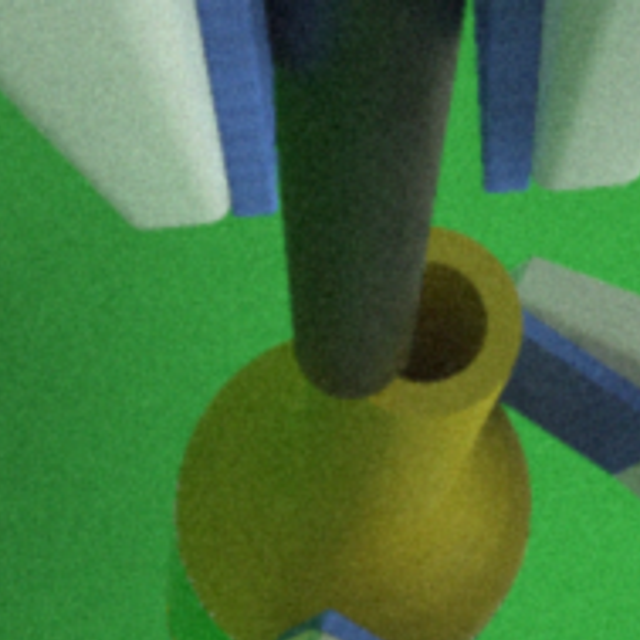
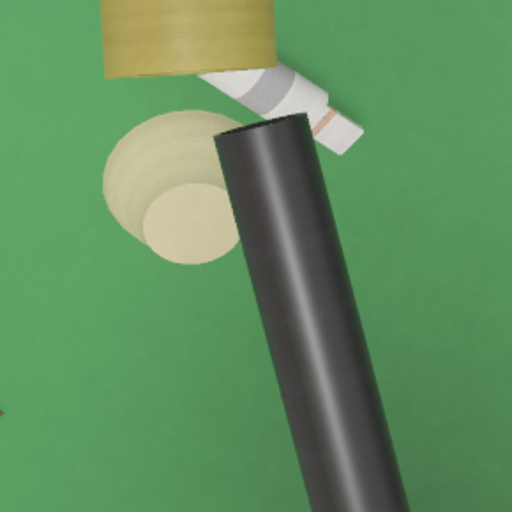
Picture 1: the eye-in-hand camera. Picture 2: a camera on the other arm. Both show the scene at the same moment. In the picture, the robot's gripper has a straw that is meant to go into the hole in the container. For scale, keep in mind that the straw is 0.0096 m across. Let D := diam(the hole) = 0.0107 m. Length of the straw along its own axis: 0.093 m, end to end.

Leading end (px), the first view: [352, 339]
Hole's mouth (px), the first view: [424, 321]
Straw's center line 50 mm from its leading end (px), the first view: [359, 149]
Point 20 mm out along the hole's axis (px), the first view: [464, 215]
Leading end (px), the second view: [259, 124]
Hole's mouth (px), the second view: [190, 72]
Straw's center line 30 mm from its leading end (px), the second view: [334, 412]
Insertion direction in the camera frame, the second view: [-0.06, -1.00, -0.03]
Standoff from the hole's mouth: 5.5 mm
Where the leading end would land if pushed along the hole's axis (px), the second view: [256, 69]
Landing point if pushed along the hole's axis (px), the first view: [344, 365]
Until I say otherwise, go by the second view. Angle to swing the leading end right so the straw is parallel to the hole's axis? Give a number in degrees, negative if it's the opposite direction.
+11
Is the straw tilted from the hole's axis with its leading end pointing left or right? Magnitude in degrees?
Left, 11°
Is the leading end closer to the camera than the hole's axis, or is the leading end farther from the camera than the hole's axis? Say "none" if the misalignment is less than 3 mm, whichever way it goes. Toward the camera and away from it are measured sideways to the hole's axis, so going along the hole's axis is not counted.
Farther
